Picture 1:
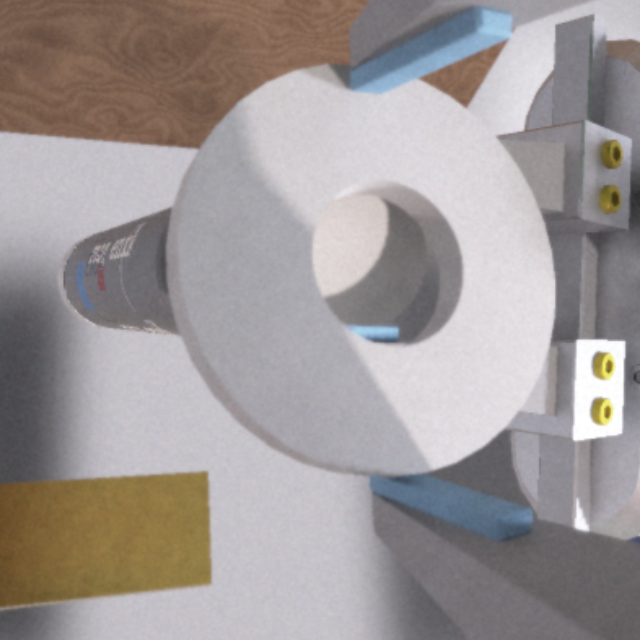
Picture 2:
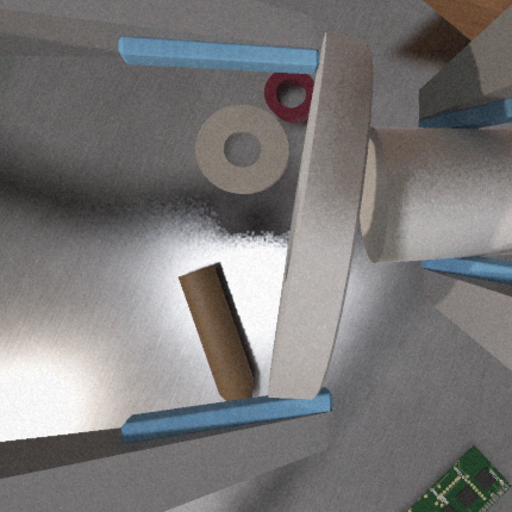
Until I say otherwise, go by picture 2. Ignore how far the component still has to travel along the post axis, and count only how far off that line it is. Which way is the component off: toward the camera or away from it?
Away from the camera, 2 mm.
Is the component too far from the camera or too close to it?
Too far from the camera, by 2 mm.
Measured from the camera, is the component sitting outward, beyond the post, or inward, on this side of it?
Outward
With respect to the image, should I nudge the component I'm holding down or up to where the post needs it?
up
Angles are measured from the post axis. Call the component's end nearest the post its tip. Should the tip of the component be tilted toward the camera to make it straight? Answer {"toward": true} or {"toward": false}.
{"toward": false}
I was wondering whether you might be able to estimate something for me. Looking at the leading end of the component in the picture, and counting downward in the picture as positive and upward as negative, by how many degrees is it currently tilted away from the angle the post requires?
+10.1°
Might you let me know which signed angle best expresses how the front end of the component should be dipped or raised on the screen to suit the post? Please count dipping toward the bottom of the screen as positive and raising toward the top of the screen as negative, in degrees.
-10.1°
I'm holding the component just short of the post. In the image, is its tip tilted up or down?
Down
